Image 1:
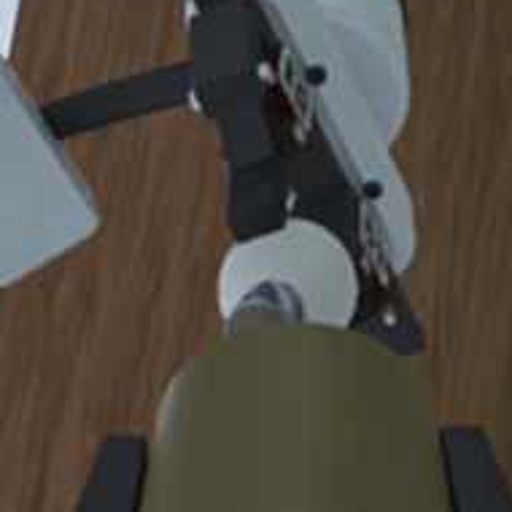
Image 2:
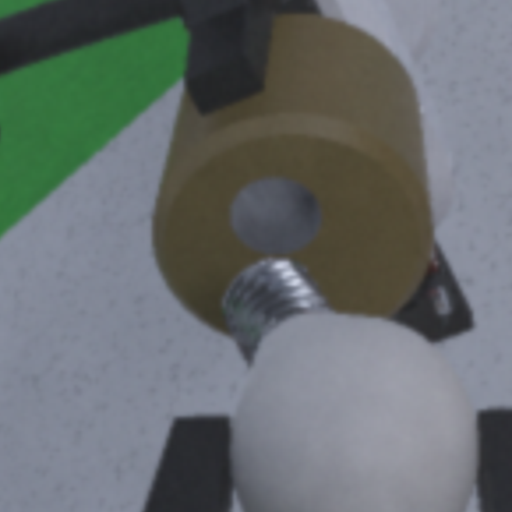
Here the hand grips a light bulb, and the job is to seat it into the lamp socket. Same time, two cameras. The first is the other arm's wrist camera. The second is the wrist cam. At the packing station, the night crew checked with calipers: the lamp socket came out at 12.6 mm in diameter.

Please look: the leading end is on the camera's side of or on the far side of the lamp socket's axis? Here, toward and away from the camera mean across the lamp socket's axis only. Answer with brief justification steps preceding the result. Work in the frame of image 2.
Image 2: leading end at (266, 296), lamp socket at (275, 216)
Image 1: leading end at (257, 335), lamp socket at (261, 422)
Let g be the gap along the axis, d the offset away from image 2's camera, and s the offset to the right in image 2
s ≈ -0.3 mm
In image 2 it looks 9.8 mm out along the axis: 0.57 g + 0.82 d = 9.8
In image 1 it looks -1.4 mm across the axis (right is positive): 0.83 d + 0.56 s = -1.4
Solving: g = 19.3 mm, d = -1.5 mm
So: camera's side
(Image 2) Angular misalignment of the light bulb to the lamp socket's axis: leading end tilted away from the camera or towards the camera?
away
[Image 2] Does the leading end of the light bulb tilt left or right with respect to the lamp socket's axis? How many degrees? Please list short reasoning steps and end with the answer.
Leading end at (266, 296)
30 mm back along its center line: (364, 463)
If it were straight, that would be at (249, 484)
The difference has a component of 113.5 px right
At about 9.67 px/mm, that's 113.5 / 9.67 = 11.7 mm
Its rear end leans asin(11.7 / 30) = 23° that way, so its leading end points left
So: left, 23 degrees
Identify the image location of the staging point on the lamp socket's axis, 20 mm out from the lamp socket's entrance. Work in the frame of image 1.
(266, 330)
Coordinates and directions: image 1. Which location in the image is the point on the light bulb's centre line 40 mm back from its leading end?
(299, 270)
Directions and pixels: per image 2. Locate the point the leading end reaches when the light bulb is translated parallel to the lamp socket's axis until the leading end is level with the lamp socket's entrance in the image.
(274, 207)
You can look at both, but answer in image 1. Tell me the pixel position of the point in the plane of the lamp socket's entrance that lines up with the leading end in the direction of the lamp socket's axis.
(251, 424)
